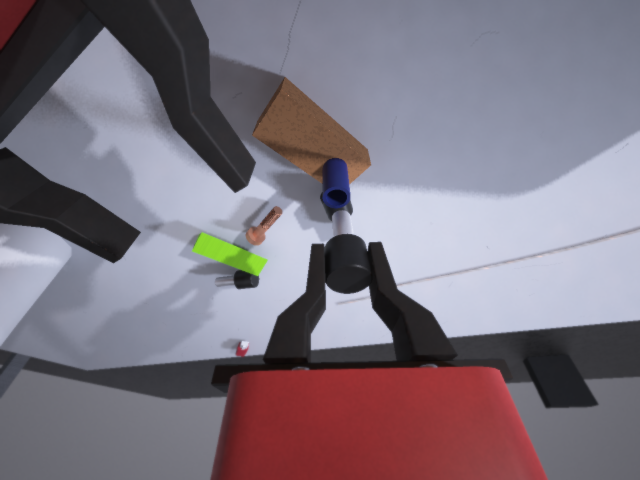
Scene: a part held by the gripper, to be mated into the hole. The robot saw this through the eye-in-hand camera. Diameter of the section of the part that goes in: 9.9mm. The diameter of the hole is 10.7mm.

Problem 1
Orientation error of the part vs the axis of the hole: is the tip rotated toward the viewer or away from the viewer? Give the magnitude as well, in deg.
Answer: 6.0 degrees away

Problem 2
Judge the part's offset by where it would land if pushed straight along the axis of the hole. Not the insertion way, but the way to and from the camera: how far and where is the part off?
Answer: 10.3 mm too far from the camera

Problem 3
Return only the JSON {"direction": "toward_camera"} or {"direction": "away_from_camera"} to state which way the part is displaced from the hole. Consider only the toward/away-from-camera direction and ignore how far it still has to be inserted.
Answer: {"direction": "away_from_camera"}

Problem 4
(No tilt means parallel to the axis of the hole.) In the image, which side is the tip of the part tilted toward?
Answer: Left

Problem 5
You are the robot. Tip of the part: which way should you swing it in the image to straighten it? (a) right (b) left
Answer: a
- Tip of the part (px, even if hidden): [341, 216]
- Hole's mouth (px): [336, 197]
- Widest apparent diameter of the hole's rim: 21 px
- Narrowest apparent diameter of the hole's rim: 16 px
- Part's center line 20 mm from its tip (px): [344, 242]
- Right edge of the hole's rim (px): [347, 197]
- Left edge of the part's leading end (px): [334, 216]
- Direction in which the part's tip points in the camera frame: [-0.01, -0.69, 0.73]
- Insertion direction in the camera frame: [0.01, -0.76, 0.65]
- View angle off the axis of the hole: 40.0 degrees
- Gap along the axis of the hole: 3.0 mm
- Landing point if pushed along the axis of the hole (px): [340, 212]
